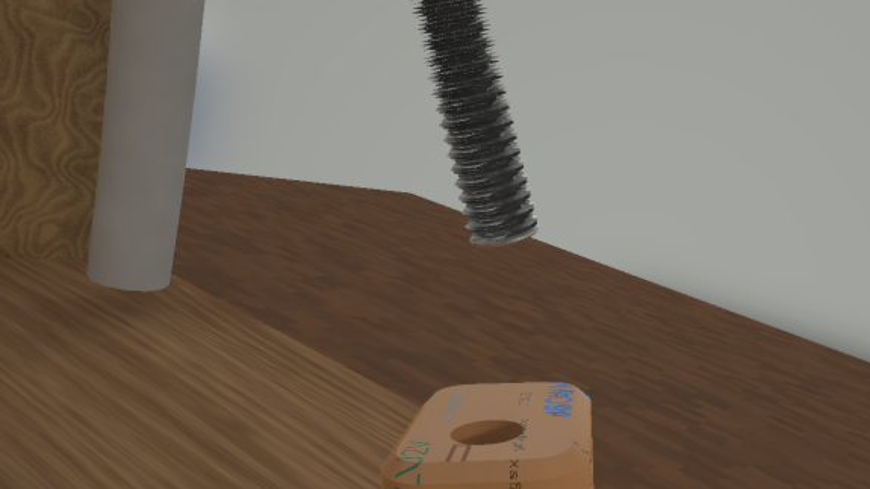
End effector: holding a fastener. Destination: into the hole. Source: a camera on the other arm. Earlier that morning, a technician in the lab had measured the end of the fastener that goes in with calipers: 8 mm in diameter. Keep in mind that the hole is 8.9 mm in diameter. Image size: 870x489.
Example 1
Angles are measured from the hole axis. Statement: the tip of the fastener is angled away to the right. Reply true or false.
true
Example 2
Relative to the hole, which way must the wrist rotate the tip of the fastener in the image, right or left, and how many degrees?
Left, 10.4 degrees
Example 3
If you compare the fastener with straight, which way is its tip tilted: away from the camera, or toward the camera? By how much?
Away from the camera, 9.4 degrees
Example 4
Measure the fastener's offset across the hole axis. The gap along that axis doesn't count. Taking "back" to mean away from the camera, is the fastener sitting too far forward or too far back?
too far forward
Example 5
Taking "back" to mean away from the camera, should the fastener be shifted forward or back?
back
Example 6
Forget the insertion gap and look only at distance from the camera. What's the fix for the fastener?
Move it away from the camera.
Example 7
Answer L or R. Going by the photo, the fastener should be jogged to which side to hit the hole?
L
